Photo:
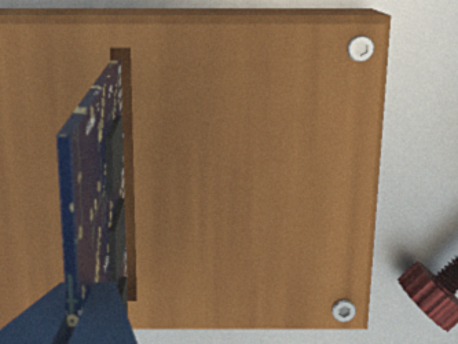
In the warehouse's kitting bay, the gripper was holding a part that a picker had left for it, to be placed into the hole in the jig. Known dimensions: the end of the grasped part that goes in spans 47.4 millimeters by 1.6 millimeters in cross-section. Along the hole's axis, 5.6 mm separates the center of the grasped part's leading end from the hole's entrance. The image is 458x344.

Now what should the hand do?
It's lined up and straight, so push it straight in.
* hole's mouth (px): x=124, y=181
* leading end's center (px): x=120, y=192
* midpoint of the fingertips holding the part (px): x=90, y=298
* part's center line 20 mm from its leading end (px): x=106, y=236
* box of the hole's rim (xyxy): [109, 47, 137, 301]
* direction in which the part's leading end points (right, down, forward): [0.00, -0.28, 0.96]
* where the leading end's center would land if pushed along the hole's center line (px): x=123, y=181
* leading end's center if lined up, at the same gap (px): x=121, y=191
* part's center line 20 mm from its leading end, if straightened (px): x=106, y=236
